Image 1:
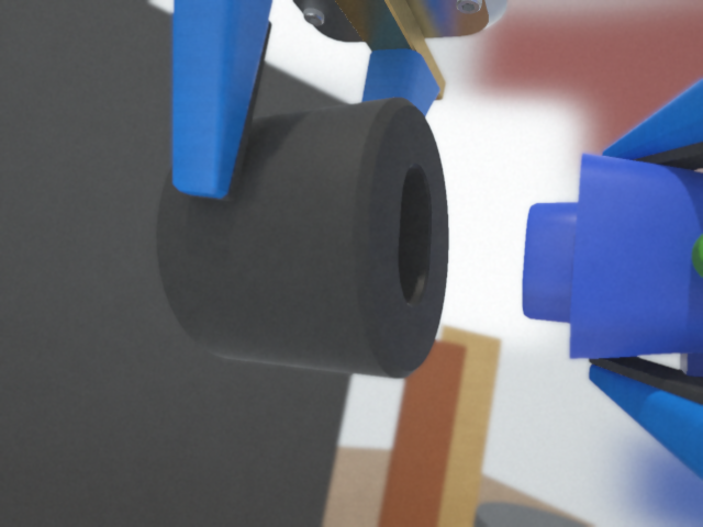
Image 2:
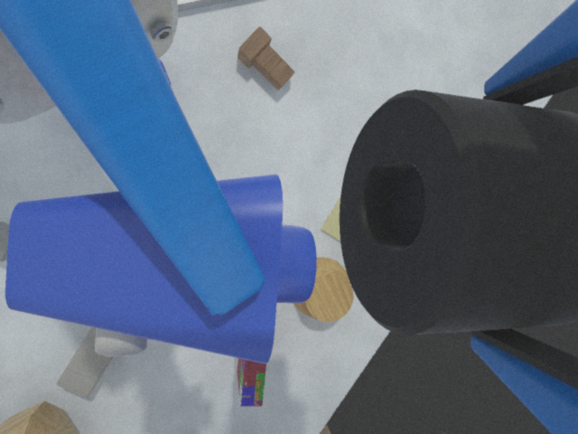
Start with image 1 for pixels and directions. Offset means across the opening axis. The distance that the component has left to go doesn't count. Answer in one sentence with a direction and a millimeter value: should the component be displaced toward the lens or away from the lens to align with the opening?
It should be displaced 10.2 mm toward the lens.
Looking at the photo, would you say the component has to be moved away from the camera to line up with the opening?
No
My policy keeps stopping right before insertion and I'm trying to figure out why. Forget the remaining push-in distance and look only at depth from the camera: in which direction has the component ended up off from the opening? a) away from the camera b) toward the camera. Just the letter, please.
a
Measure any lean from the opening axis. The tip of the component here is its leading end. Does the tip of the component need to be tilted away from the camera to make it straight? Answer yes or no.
no
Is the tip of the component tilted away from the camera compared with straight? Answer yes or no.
yes
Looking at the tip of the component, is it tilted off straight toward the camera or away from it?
Away
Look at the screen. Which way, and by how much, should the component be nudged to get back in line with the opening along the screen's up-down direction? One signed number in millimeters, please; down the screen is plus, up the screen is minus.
-4.0 mm
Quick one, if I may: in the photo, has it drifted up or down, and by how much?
Down, 4.0 mm
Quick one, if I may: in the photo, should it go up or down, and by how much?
Up, 4.0 mm
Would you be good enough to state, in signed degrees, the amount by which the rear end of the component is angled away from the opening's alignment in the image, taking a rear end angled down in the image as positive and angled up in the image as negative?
+2°
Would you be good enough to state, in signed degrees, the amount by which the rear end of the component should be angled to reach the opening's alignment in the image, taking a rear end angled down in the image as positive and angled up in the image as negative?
-2°
